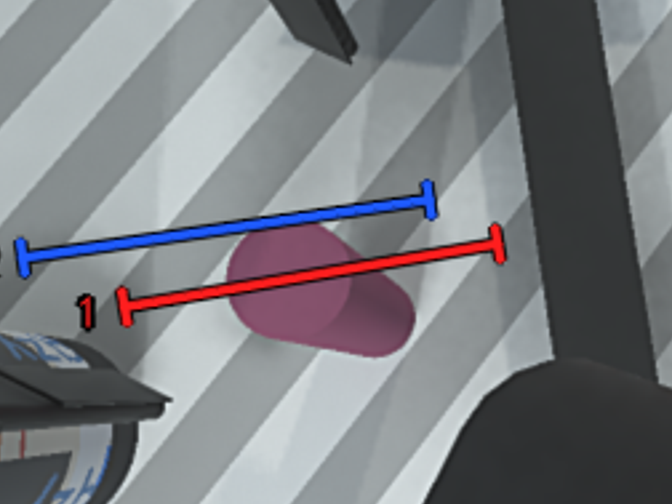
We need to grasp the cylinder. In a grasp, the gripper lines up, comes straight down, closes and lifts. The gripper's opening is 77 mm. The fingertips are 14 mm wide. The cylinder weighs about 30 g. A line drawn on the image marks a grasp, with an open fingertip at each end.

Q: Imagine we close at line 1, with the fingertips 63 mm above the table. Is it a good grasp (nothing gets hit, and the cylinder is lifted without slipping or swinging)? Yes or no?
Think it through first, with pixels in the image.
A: Open fingertips: (124, 306) and (497, 243)
Way in: clear.
The fingers overlap it by 22 mm from their tips.
Width at the pads: 21 mm
Once gripped, the pads press on it head-on.
Weight: about 30 g
Center of mass: (341, 302), 4 mm horizontally from the middle of where it's gripped
The pads can hold that.
Answer: Yes
